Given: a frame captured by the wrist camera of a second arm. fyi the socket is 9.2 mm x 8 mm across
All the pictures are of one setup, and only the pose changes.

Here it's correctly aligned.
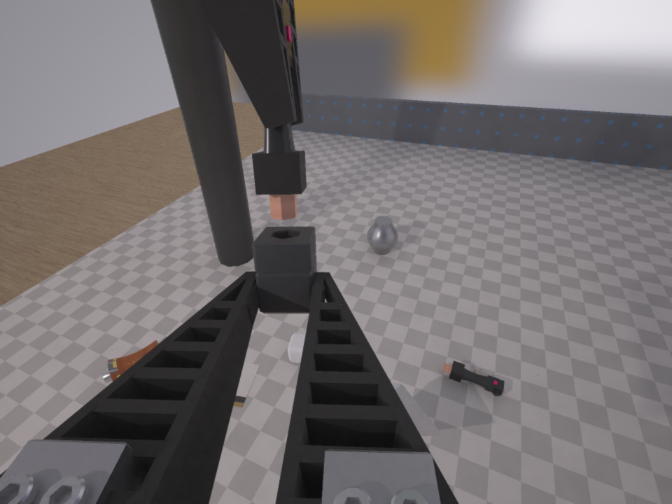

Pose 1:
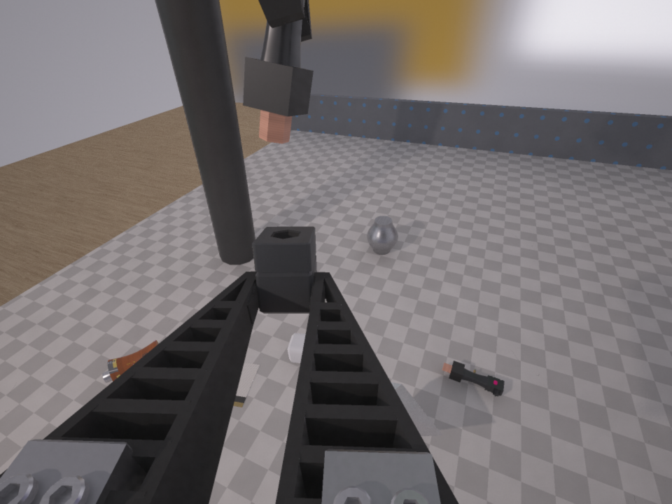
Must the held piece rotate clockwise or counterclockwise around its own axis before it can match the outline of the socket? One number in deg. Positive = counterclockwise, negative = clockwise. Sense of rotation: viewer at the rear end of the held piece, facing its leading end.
+16
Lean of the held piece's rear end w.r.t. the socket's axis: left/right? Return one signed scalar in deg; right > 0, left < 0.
+10
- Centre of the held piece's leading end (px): x=274, y=139
